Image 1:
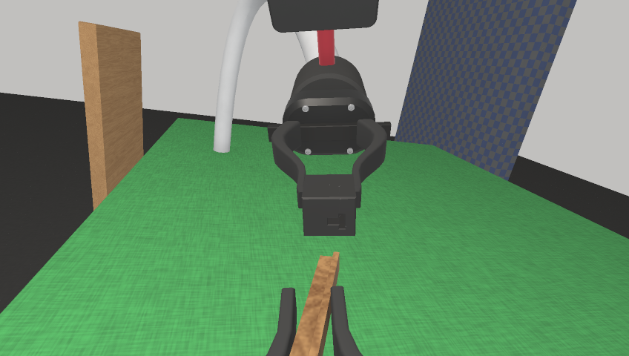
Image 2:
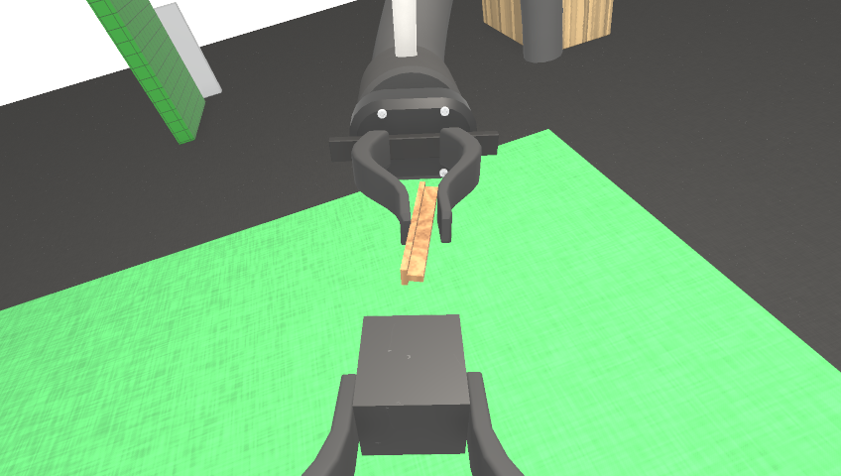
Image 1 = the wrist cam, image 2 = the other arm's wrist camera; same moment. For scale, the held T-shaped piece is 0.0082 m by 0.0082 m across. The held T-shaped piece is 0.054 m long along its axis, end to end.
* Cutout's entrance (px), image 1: [336, 221]
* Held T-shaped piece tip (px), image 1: [329, 259]
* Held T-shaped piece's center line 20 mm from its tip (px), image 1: [322, 290]
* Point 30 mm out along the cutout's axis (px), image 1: [338, 260]
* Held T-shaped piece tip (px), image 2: [411, 278]
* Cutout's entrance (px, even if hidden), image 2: [400, 345]
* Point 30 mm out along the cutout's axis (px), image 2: [402, 277]
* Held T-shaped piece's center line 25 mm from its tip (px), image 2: [420, 232]
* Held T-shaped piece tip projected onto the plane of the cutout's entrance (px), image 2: [411, 345]
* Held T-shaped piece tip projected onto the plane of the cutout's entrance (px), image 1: [329, 221]
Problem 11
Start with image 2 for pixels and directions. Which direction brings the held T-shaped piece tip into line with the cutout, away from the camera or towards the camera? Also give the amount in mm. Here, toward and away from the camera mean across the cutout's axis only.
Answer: 0 mm
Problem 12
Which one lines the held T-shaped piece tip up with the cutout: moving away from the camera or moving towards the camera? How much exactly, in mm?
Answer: 0 mm
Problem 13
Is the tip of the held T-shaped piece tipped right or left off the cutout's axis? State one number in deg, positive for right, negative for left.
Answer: -8
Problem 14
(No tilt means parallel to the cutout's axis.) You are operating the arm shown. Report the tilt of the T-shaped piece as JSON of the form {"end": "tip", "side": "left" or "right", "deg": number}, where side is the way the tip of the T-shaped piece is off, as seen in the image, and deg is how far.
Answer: {"end": "tip", "side": "left", "deg": 8}
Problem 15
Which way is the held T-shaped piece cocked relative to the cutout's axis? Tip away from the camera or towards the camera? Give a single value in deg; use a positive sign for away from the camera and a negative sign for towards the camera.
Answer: 6
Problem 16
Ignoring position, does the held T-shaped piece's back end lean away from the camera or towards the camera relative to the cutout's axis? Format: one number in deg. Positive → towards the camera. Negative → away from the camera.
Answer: 6
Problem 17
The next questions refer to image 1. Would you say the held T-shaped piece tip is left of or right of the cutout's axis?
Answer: Left
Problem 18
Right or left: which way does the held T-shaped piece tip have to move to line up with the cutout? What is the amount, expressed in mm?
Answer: Right, 3 mm
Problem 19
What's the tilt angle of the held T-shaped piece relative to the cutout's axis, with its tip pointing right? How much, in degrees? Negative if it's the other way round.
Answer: 8
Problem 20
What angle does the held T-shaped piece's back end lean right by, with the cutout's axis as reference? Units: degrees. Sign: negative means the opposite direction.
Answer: -8
